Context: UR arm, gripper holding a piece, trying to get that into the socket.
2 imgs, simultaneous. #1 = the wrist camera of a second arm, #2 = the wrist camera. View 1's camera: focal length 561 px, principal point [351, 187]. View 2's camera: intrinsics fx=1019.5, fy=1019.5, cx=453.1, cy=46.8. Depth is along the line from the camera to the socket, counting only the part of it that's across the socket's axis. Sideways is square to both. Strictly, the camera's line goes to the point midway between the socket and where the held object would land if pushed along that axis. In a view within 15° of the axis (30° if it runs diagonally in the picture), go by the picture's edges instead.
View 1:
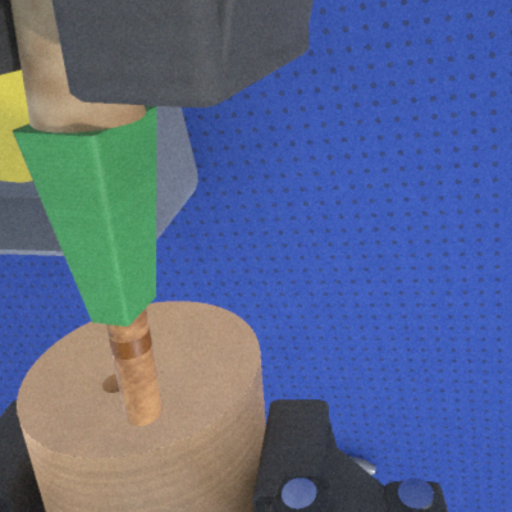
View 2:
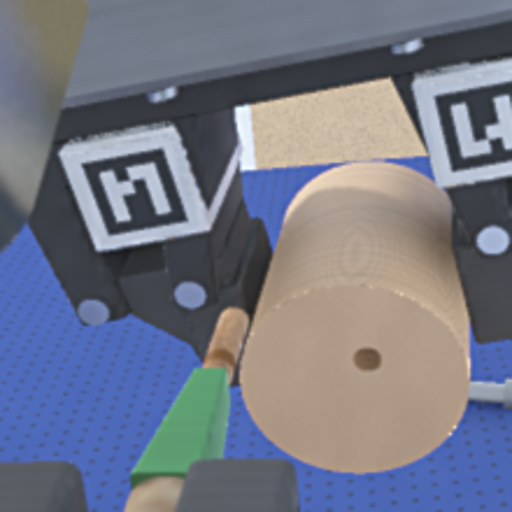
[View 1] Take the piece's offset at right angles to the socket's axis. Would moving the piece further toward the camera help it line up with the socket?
No

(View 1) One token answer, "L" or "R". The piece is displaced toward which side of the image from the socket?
R

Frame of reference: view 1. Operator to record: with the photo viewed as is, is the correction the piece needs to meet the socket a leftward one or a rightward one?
Leftward

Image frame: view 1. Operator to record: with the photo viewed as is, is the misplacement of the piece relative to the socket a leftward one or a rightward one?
Rightward
